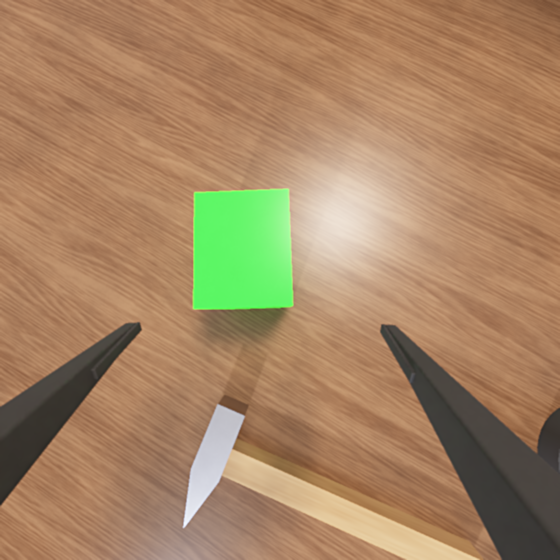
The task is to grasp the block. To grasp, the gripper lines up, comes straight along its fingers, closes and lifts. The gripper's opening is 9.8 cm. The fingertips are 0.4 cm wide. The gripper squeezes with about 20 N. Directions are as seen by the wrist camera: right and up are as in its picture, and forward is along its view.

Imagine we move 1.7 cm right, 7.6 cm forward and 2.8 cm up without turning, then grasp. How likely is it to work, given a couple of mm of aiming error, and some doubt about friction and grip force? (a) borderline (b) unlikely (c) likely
b

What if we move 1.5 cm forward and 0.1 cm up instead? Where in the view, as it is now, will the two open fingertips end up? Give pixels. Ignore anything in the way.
(158, 317) and (367, 319)

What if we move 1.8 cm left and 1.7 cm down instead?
(98, 365) and (336, 368)
